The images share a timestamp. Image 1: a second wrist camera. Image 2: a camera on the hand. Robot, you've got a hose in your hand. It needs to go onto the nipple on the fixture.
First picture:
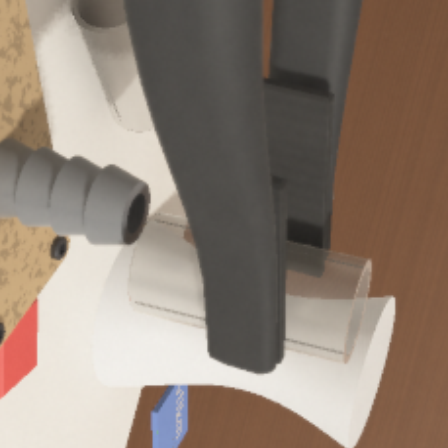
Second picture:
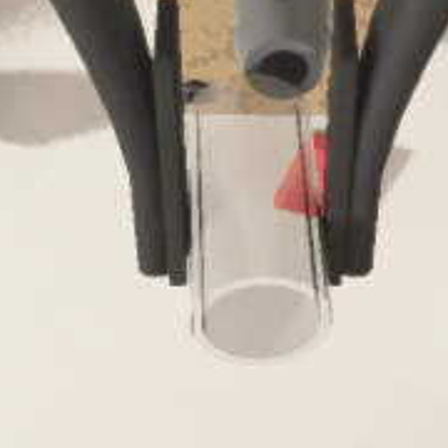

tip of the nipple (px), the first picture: (136, 213)
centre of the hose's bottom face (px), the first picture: (148, 262)
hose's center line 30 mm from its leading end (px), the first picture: (330, 305)
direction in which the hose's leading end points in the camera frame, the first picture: [-0.95, -0.22, 0.19]
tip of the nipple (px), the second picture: (283, 69)
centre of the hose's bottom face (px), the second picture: (248, 118)
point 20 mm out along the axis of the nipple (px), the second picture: (285, 178)
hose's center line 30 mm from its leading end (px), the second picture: (259, 294)
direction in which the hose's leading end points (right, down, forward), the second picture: [-0.06, -0.74, 0.67]
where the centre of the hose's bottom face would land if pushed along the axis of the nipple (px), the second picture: (248, 99)
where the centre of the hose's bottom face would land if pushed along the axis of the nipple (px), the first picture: (126, 256)
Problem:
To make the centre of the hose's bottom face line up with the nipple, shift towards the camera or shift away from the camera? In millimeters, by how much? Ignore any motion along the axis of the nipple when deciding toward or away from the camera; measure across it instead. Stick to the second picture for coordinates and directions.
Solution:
towards, 5.2 mm
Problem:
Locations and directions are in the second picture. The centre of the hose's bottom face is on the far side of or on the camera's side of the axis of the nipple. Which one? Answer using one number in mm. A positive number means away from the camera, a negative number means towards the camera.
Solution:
5.2
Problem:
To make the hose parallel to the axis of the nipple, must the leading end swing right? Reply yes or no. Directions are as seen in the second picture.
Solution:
yes
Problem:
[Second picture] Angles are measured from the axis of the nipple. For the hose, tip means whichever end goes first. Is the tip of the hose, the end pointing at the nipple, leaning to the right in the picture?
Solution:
No
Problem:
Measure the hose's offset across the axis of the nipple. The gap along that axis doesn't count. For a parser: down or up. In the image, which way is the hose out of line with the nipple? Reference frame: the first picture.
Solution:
down
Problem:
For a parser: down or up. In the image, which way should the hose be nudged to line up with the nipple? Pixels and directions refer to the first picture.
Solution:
up
